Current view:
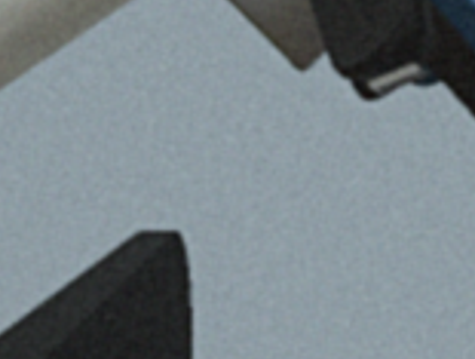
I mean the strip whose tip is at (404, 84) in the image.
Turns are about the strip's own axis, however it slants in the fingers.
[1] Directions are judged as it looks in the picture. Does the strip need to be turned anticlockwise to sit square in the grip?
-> yes
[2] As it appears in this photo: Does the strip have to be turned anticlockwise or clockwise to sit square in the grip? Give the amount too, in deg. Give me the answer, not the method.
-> 23 deg anticlockwise
